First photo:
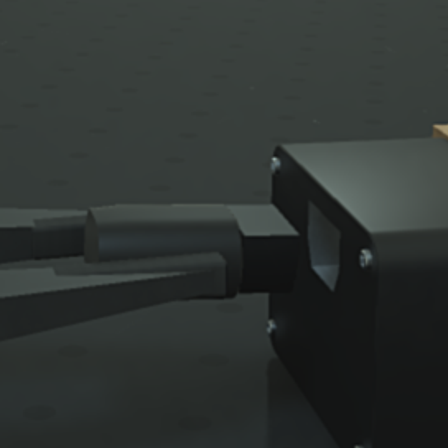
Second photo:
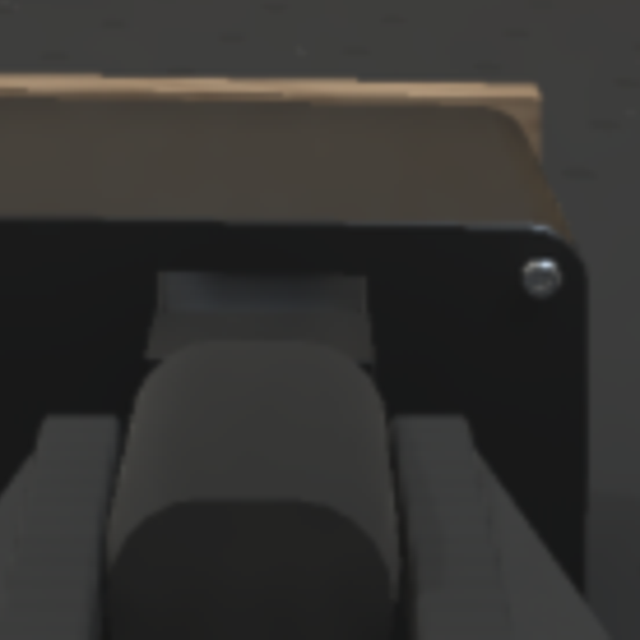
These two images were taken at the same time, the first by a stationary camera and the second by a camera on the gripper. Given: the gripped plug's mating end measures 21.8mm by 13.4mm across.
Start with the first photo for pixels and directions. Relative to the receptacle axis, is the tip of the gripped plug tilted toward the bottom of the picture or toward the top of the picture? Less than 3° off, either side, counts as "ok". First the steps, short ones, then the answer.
Tip at [284, 249]
30 mm back along its center line: [145, 252]
If it were straight, that would be at [146, 258]
The difference has a component of 6.1 px toward the top of the picture
At about 4.92 px/mm, that's 6.1 / 4.92 = 1.2 mm
Its tail end leans asin(1.2 / 30) = 2° that way, so its tip points toward the bottom of the picture
So: ok
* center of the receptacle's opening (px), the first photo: [323, 247]
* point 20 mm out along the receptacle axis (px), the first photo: [232, 252]
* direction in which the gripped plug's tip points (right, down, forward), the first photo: [0.97, 0.04, 0.23]
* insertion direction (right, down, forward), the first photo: [0.97, 0.00, 0.24]
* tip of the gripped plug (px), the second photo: [262, 376]
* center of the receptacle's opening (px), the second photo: [261, 338]
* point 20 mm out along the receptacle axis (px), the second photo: [260, 432]
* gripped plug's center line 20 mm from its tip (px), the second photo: [256, 471]
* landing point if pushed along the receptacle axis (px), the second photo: [262, 339]
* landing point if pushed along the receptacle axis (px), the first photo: [323, 247]
